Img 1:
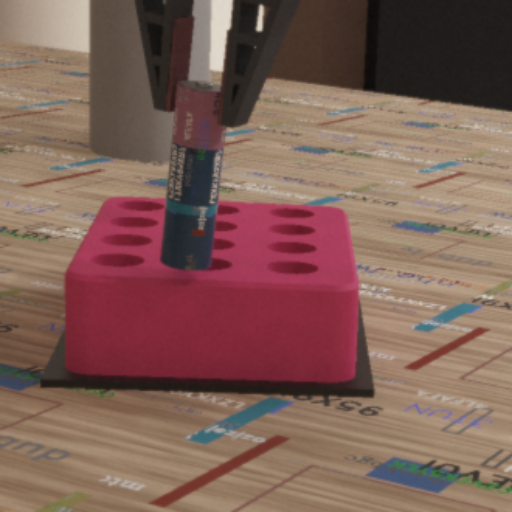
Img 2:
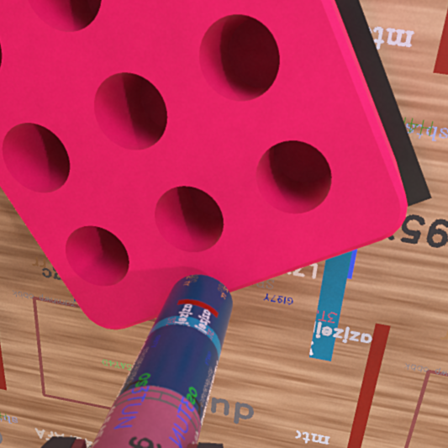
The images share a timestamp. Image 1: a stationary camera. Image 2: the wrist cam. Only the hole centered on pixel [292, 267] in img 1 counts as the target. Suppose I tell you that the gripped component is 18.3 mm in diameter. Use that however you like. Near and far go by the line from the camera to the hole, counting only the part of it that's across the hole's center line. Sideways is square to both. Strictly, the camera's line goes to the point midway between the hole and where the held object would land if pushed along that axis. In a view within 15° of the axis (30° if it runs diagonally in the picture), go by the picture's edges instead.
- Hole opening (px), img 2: (293, 178)
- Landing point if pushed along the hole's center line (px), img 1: (185, 278)
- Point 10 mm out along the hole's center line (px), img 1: (293, 241)
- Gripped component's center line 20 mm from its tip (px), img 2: (184, 345)

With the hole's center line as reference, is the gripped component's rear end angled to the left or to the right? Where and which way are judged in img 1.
Right

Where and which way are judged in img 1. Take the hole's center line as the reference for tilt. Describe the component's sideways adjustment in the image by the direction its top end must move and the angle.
Left, 5°
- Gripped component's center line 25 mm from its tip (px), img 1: (192, 197)
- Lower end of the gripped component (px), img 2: (201, 301)
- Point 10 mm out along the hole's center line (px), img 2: (288, 190)

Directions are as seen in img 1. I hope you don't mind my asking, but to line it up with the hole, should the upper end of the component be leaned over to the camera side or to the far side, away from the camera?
Far side

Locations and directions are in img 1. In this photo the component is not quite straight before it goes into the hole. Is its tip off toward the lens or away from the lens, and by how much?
Away from the lens, 3°
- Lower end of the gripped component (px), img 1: (185, 263)
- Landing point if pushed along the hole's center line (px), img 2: (206, 292)

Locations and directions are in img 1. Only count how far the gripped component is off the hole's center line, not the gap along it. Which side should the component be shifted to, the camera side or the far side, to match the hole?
The far side, 21.5 mm.

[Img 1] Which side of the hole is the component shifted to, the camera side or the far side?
The camera side, 21.5 mm.
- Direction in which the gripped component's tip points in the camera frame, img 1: [-0.17, 0.93, 0.34]
